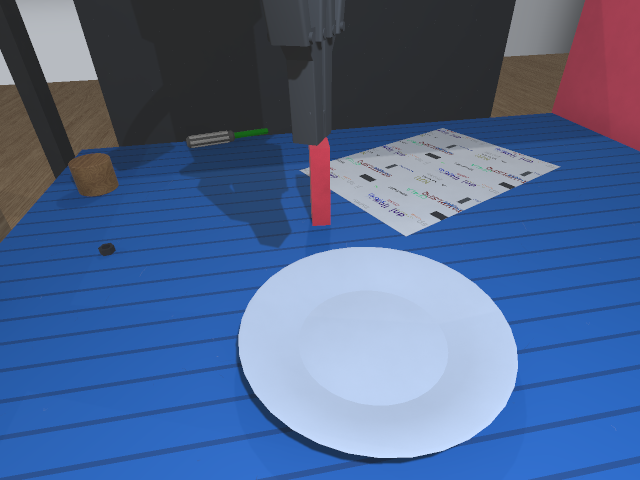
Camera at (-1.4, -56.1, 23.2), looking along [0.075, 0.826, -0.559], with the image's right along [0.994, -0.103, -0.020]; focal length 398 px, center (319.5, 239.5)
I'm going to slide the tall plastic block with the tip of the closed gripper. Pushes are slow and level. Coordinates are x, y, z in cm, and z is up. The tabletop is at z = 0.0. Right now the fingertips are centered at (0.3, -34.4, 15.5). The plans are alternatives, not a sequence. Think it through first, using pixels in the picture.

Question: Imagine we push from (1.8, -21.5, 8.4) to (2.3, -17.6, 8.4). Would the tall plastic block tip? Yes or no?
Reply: Center of mass: (319, 183)
Path: (319, 163) to (319, 147)
The push is 8.4 cm up, and the edge of the base is 1.5 cm past the center of mass.
Tipping takes table friction over about 0.2, and most tables have more.
Answer: Yes

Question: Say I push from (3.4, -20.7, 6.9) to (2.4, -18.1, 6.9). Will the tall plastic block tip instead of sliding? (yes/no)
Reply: Center of mass: (319, 183)
Path: (335, 173) to (321, 164)
The push is 6.9 cm up, and the edge of the base is 1.7 cm past the center of mass.
Tipping takes table friction over about 0.2, and most tables have more.
Answer: yes
